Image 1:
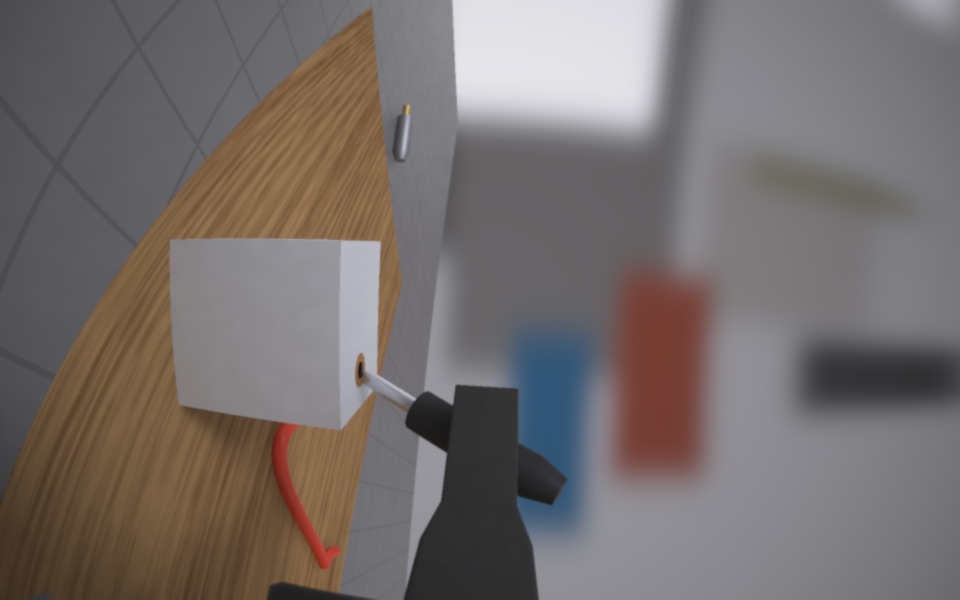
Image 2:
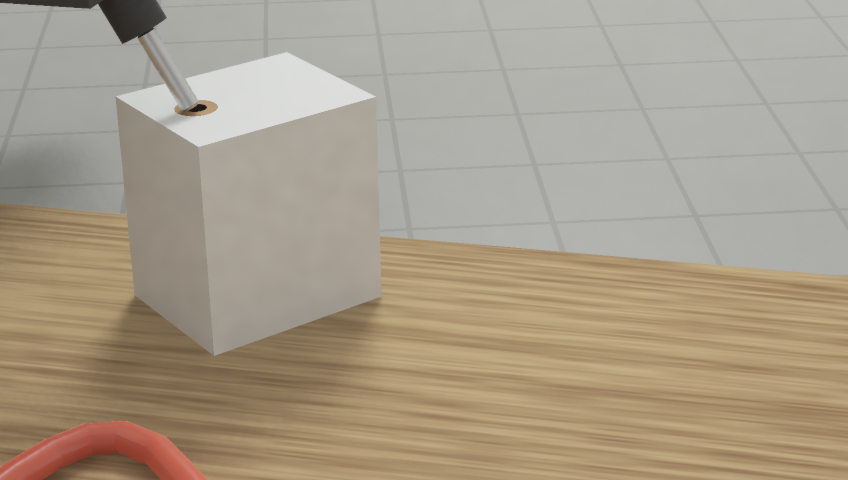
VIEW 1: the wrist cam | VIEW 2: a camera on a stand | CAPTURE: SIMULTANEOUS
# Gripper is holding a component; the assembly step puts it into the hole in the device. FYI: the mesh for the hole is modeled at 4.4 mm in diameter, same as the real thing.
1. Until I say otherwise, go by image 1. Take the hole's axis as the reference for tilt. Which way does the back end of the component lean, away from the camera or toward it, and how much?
Toward the camera, 19.8 degrees.

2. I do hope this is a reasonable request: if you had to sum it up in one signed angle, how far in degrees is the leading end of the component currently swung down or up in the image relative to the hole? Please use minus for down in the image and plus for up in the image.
+23.3°

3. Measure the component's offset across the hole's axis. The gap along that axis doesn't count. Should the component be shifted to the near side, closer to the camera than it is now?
Yes

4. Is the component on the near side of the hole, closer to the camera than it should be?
No

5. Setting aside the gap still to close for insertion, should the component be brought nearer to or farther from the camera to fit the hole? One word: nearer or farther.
nearer

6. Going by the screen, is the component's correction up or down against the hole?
The correction is up on the screen.

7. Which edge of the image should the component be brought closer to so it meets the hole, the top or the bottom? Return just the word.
top

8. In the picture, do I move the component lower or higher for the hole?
Move it higher in the picture.
